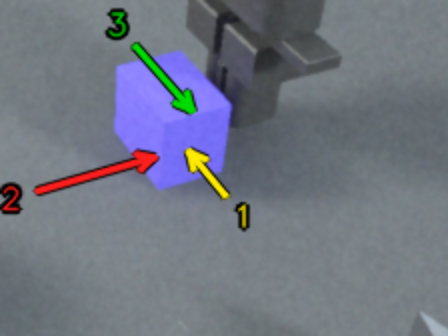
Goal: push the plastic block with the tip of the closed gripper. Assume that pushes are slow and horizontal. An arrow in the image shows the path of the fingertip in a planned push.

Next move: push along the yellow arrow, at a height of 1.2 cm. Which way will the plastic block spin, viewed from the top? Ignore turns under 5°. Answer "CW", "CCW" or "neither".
neither
